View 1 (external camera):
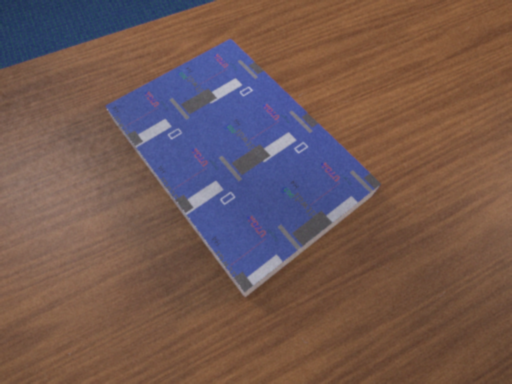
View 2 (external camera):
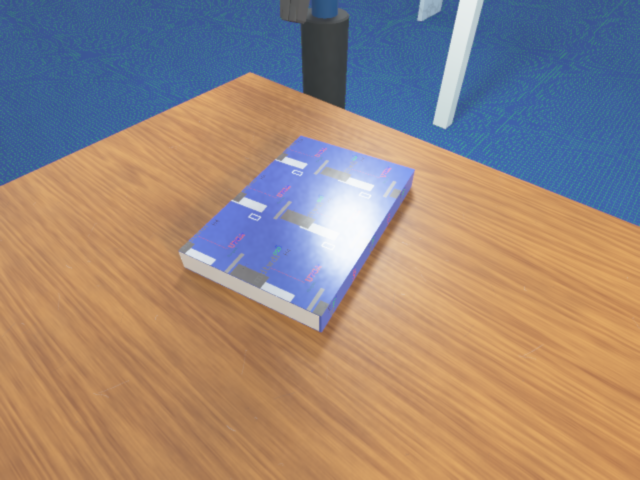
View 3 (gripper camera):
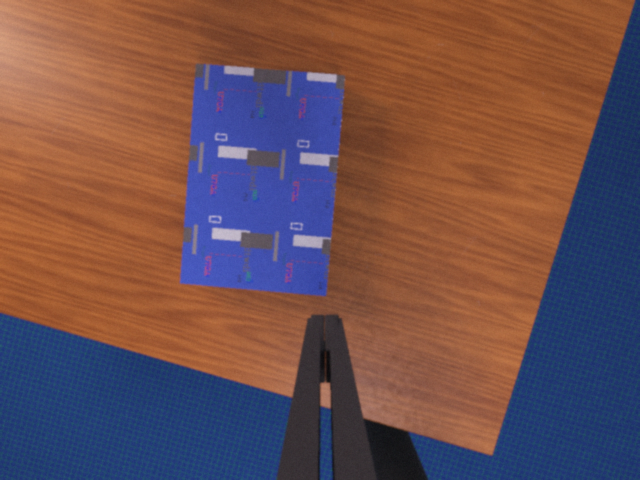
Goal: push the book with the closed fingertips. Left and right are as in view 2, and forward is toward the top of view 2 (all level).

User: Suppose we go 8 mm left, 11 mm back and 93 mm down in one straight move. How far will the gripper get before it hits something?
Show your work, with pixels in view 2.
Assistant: Path of the gripper's tip: (292, 21) to (289, 123)
Height above the table: 141 mm to 48 mm
Nothing is in the way.
Answer: All the way
